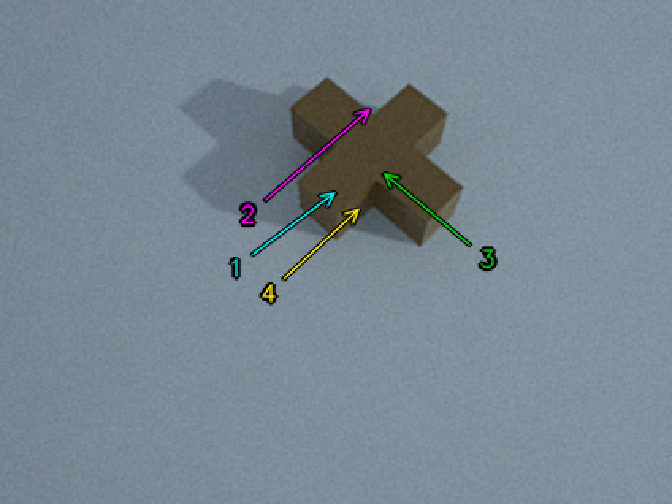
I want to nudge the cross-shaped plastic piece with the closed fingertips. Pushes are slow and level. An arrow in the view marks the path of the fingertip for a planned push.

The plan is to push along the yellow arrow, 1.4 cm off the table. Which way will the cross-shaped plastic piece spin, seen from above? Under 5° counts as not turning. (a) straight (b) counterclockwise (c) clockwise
b
